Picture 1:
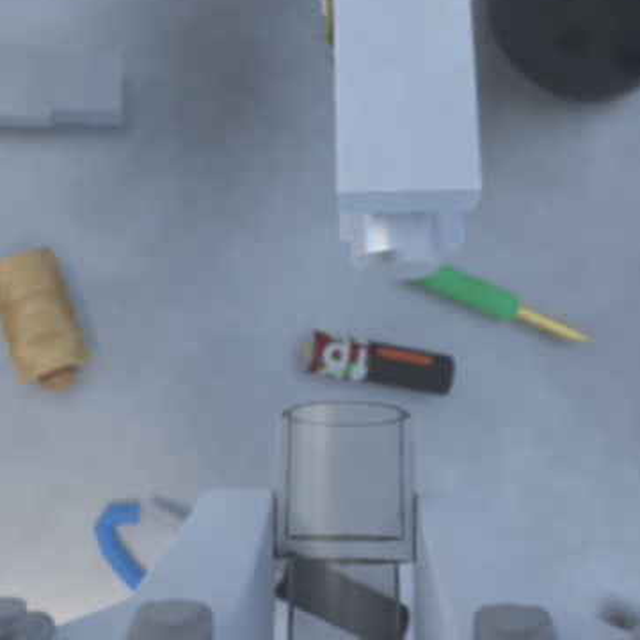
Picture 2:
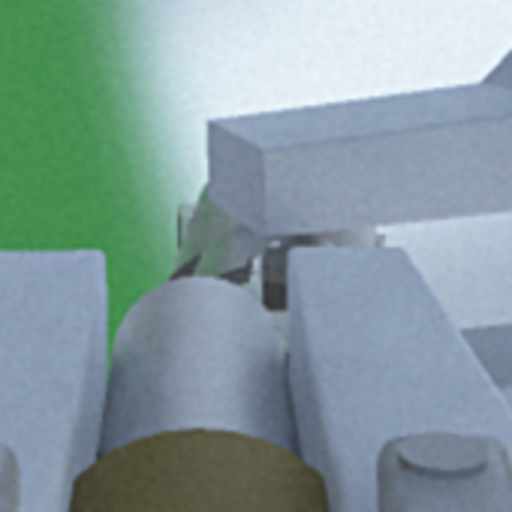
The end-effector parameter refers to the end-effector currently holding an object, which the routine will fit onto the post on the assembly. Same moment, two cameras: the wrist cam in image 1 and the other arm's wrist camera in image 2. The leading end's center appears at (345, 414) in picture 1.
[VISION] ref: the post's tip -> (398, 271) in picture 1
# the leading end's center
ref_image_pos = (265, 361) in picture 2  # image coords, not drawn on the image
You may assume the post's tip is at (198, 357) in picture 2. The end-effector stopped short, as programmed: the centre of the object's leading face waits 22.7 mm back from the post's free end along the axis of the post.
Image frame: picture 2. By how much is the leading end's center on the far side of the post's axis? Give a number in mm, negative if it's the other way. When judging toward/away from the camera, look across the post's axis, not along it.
9.1
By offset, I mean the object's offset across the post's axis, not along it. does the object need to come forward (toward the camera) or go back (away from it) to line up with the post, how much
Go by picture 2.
forward, 9.1 mm
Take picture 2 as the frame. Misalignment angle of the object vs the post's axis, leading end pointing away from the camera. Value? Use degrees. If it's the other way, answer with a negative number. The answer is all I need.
-2
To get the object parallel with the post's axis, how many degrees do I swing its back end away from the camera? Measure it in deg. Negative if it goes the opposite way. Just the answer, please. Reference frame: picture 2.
-2
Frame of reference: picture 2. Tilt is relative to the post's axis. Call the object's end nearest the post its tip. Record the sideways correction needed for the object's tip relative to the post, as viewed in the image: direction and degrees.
Right, 5°
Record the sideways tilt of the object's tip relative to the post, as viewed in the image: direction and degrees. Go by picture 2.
Left, 5°
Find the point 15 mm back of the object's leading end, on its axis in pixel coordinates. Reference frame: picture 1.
(344, 525)
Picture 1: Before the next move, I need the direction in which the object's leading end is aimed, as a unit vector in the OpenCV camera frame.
[0.01, -0.92, 0.39]
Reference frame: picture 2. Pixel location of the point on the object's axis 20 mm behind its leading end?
(273, 303)
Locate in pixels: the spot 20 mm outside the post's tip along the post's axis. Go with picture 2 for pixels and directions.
(197, 284)
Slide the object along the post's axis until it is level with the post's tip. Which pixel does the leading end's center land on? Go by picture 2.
(278, 457)
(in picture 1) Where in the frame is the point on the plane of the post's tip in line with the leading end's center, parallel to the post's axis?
(342, 261)
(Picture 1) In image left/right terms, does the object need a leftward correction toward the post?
No
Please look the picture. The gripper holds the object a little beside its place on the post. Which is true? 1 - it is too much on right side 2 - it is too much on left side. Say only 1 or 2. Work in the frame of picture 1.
2
